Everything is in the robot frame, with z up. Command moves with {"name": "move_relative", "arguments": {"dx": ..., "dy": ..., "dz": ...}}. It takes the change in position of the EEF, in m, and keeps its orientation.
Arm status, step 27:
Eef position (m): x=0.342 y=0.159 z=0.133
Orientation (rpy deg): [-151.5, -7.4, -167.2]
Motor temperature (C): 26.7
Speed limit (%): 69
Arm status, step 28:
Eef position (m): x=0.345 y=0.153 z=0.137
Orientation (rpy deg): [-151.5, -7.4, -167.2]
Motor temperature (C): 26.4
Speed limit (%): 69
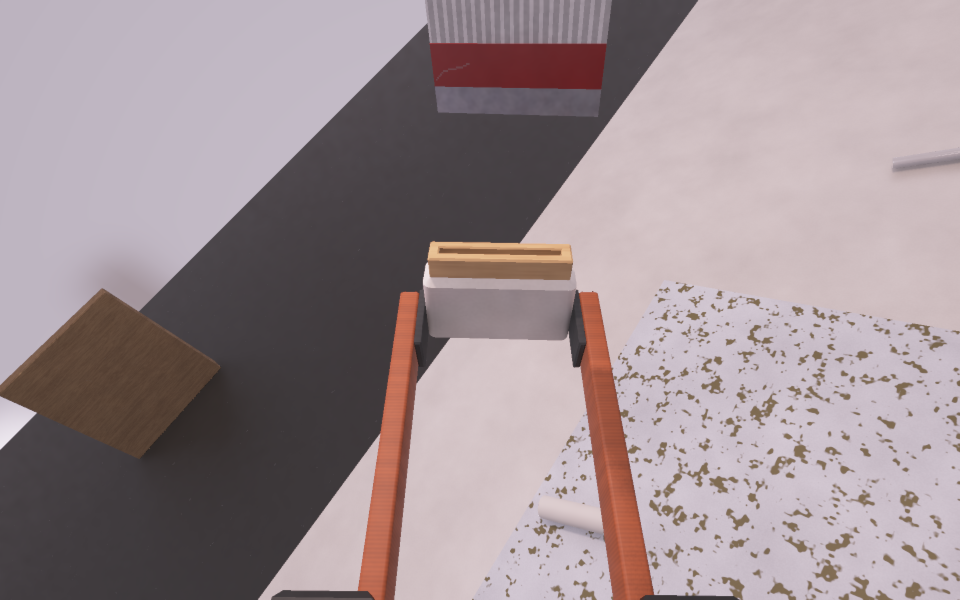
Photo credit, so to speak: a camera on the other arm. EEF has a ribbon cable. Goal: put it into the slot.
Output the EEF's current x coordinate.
0.345 m
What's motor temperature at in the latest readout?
26.4 C
